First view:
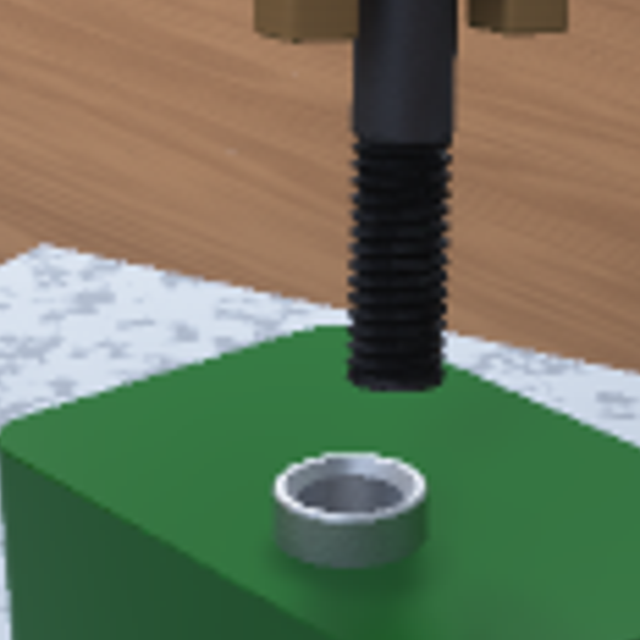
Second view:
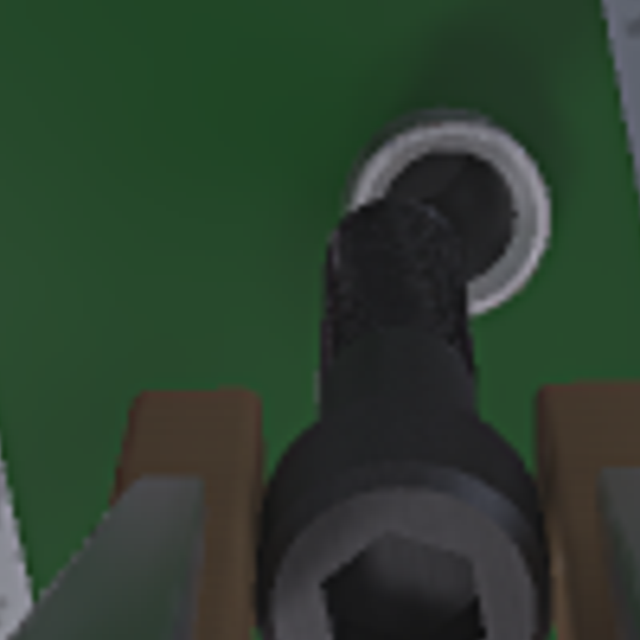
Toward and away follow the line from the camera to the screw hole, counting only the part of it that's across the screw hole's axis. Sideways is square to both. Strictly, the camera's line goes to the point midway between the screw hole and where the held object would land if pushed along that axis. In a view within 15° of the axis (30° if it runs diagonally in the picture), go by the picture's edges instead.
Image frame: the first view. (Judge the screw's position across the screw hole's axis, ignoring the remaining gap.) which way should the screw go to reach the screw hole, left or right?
left
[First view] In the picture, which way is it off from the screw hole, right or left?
right
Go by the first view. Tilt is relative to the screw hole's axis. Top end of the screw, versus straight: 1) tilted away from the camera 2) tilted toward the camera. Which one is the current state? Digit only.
1
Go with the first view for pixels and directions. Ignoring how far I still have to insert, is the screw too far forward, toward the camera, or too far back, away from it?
It's too far back.
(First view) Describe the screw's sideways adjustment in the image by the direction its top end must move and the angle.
Left, 2°
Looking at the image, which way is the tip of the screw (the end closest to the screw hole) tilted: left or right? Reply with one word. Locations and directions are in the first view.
left
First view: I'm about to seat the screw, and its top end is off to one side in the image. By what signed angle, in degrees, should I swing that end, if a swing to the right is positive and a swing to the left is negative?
-2°
